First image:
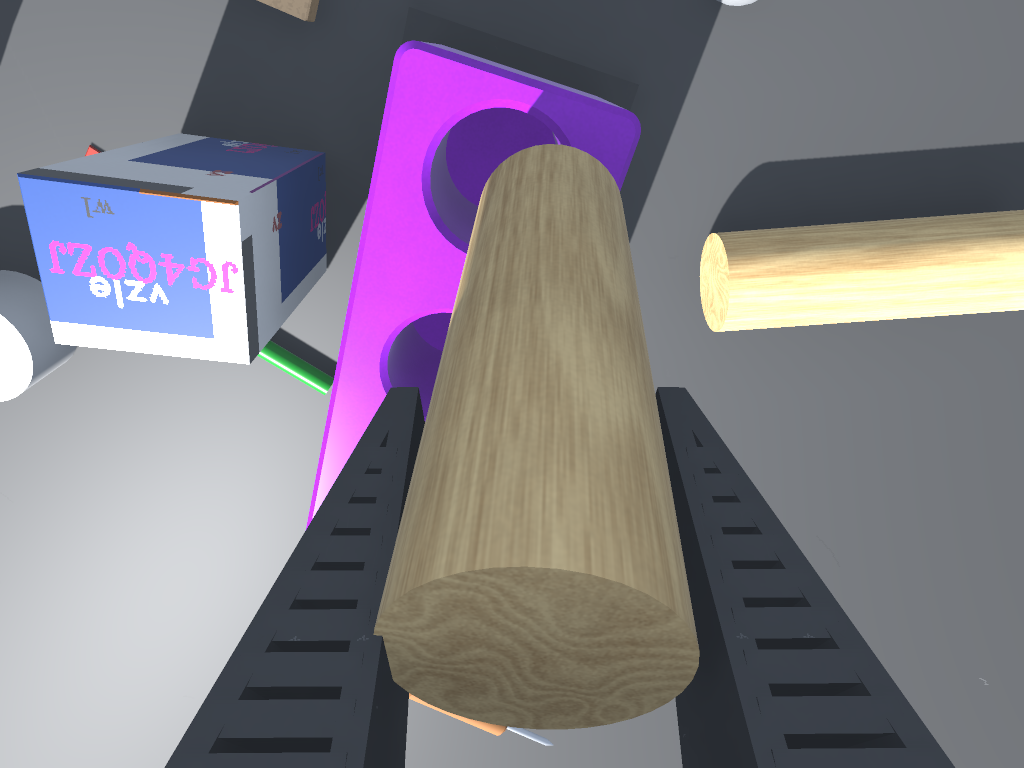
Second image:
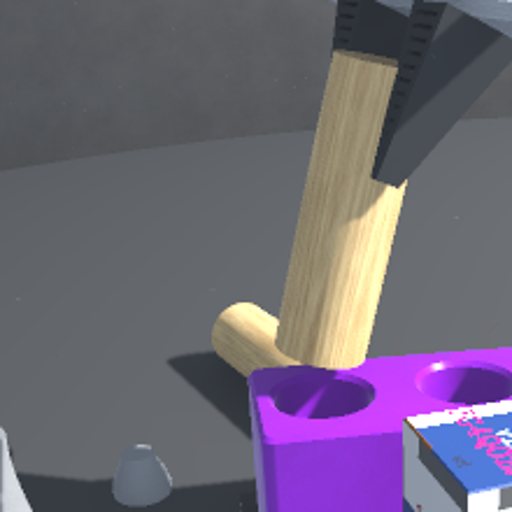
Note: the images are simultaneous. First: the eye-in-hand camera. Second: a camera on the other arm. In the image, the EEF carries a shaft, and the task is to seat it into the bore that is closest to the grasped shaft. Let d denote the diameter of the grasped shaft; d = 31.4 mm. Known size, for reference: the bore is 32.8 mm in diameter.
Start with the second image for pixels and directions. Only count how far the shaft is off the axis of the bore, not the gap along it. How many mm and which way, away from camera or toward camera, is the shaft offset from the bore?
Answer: 11.9 mm away from the camera.
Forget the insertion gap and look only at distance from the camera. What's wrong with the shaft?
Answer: Too far from the camera.
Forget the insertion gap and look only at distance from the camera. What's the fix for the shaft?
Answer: Move it toward the camera.
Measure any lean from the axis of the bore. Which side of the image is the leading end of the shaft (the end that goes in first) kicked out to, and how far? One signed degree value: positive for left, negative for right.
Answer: 13°
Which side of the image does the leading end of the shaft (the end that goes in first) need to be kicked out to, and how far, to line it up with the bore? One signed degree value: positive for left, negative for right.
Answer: -13°
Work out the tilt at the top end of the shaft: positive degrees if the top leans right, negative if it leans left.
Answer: +13°
